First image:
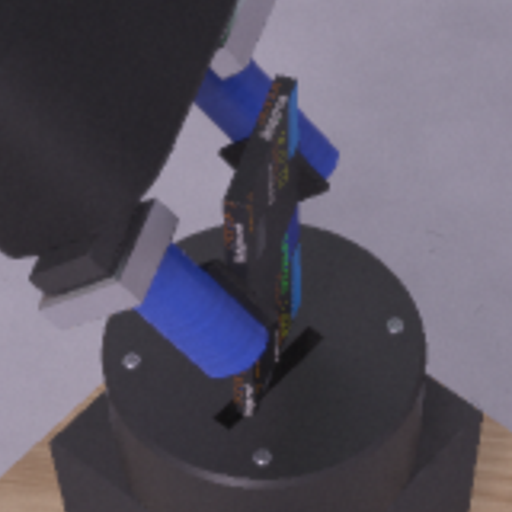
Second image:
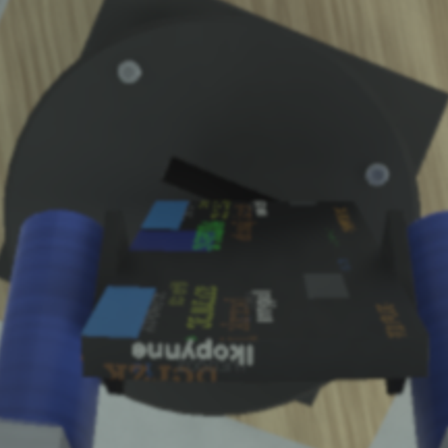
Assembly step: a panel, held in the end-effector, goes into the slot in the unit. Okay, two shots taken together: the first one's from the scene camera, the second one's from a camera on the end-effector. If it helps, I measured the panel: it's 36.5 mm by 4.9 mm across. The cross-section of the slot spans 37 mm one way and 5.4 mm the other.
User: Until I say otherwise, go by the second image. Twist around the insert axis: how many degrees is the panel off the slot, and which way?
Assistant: 22.8°, counterclockwise
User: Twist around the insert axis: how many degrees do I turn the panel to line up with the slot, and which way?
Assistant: 22.8°, clockwise
